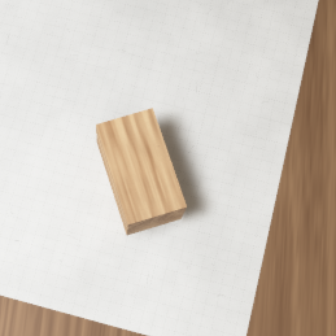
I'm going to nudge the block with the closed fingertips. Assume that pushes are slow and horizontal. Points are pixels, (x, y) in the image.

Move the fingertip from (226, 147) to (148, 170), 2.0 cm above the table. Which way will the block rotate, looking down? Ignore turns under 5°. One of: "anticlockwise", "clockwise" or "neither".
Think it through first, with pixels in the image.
In the image, it goes mostly left.
The center of mass is at (139, 172).
The push's line passes through the center of mass.
Pushing left, through the center of mass, slides it with almost no turn.
Answer: neither
